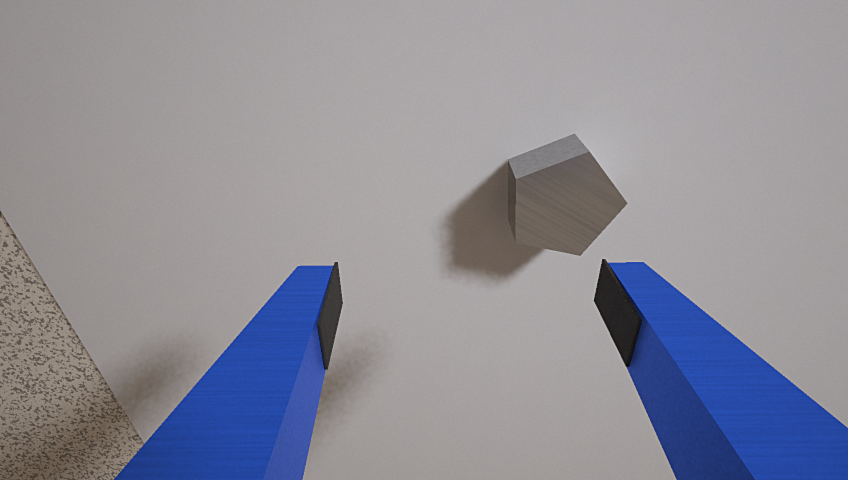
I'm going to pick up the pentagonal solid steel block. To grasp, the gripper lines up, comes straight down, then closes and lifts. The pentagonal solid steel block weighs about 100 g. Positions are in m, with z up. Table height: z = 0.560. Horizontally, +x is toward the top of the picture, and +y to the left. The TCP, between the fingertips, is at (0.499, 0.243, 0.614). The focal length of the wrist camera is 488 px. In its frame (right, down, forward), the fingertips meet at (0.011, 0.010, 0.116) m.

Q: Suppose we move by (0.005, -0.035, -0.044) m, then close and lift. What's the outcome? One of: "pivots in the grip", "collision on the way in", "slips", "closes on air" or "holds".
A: holds

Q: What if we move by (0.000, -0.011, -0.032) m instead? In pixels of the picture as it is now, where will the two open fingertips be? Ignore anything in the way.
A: (393, 218) and (600, 216)

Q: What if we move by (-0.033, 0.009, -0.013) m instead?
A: (326, 348) and (534, 346)

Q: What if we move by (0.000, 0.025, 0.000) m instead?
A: (233, 282) and (490, 280)
